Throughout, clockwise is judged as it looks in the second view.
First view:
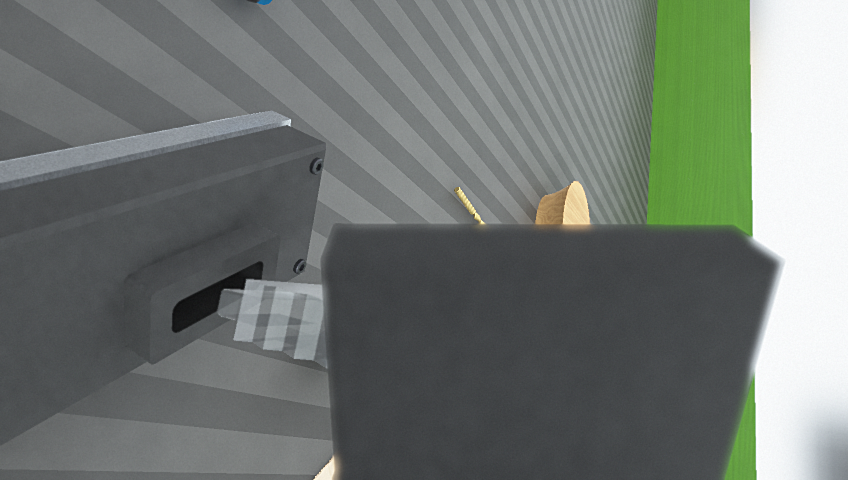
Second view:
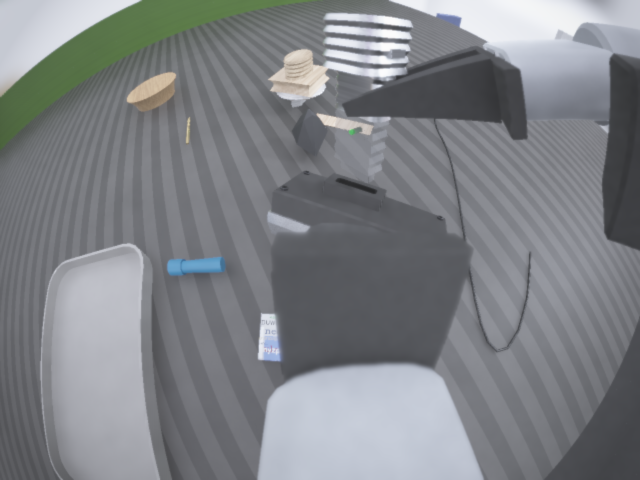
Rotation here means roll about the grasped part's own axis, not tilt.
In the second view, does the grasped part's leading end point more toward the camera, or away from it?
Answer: Away
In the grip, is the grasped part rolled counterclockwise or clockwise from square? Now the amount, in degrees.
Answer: Clockwise, 27°
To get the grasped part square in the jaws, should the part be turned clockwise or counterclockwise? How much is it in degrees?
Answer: Counterclockwise, 27°
